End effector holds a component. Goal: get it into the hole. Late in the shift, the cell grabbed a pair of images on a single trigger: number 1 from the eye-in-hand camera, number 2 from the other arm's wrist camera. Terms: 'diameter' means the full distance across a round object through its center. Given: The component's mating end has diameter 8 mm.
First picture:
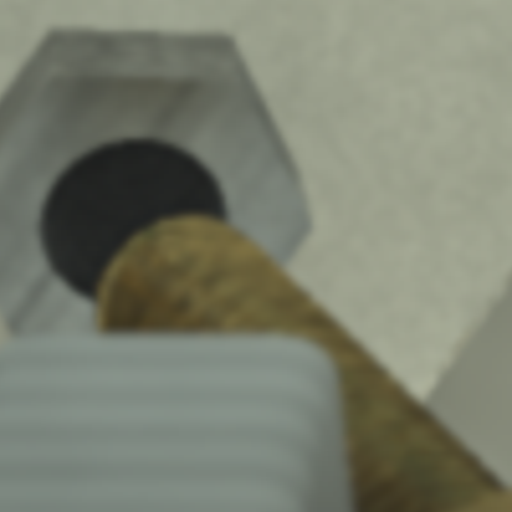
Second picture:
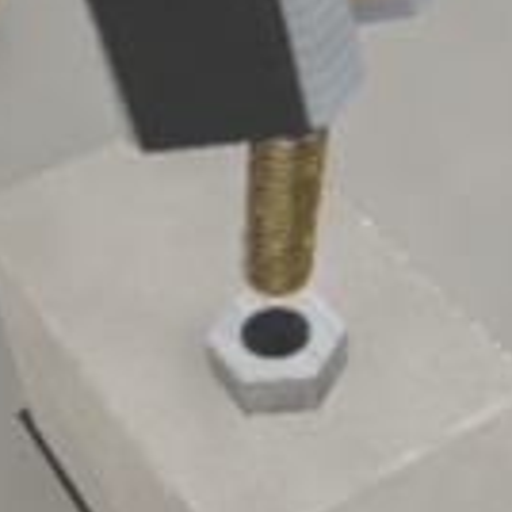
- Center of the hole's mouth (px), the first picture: (134, 223)
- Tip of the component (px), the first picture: (185, 303)
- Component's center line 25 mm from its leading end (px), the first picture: (332, 478)
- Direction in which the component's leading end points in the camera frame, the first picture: [-0.40, -0.06, 0.91]
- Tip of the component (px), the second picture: (276, 270)
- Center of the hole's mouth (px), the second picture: (275, 332)
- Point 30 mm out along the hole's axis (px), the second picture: (255, 136)
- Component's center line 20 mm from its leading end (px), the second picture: (286, 159)
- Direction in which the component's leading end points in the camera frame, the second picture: [-0.04, 0.56, 0.83]
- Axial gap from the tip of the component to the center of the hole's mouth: 12.5 mm
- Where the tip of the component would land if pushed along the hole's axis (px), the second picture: (283, 345)
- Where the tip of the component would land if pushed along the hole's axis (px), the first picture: (169, 188)
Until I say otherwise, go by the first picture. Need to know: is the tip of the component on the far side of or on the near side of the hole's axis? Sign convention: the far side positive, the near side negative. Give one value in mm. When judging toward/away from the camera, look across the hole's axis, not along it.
-1.5
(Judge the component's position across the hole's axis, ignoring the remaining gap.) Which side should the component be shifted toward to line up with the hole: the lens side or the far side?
the far side
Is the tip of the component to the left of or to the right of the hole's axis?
Right
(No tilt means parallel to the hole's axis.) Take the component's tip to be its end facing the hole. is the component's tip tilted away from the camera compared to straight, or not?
yes
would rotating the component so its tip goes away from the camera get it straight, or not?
no
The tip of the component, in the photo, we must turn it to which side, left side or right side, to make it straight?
right
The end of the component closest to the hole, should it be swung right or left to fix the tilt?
It should be swung right.
